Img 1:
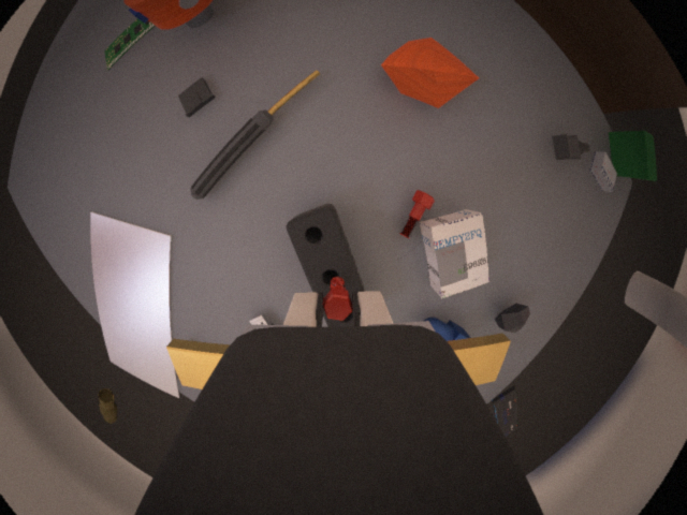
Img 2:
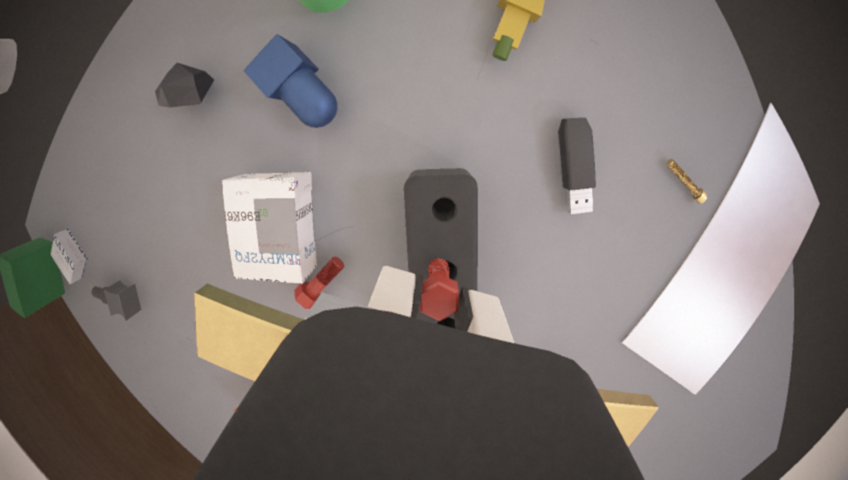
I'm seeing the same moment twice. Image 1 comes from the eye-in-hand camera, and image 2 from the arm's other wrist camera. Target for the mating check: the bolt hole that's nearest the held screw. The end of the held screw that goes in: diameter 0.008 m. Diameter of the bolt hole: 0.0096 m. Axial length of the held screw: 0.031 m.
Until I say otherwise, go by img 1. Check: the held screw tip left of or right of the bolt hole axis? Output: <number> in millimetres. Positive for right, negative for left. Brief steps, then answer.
Tip at (337, 283), bolt hole at (330, 277)
Gap along the axis ≈ 2.5 mm
Pushed straight in, it lands at (337, 281)
Its miss has a component of 6.9 px right
Scale that way ≈ 1.75 px/mm
Offset = 6.9 / 1.75 = 3.9 mm
So: 3.9
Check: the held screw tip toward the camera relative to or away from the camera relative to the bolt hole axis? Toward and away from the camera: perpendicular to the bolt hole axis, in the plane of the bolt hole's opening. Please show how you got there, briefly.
Img 1: tip at (337, 283), bolt hole at (330, 277)
Img 2: tip at (438, 267), bolt hole at (445, 272)
Let g be the gap along the axis, d the offset away from img 1's camera, and s the offset to the right in img 1
s ≈ 3.9 mm
In img 1 it looks 2.7 mm out along the axis: 0.35 g + 0.94 d - 0.04 s = 2.7
In img 2 it looks -2.3 mm out along the axis: 0.38 g - 0.85 d - 0.37 s = -2.3
Solving: g = 2.5 mm, d = 2.1 mm
So: Away
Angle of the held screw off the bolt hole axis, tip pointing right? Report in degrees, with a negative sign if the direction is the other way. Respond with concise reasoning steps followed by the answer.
Tip at (337, 283)
30 mm back along its center line: (337, 307)
If it were straight, that would be at (337, 307)
The difference has a component of 0.0 px right
At about 2.21 px/mm, that's 0.0 / 2.21 = 0.0 mm
Its rear end leans asin(0.0 / 30) = 0° that way
So: 0
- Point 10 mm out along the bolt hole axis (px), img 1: (330, 284)
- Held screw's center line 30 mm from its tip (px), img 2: (439, 301)
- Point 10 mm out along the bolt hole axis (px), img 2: (446, 282)
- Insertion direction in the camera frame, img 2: [0.03, -0.29, 0.96]
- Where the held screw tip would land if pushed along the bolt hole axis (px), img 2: (438, 264)
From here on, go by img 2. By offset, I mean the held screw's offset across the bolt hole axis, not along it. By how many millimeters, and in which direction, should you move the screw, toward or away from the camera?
3.4 mm away from the camera
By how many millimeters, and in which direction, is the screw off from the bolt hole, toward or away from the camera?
3.4 mm toward the camera
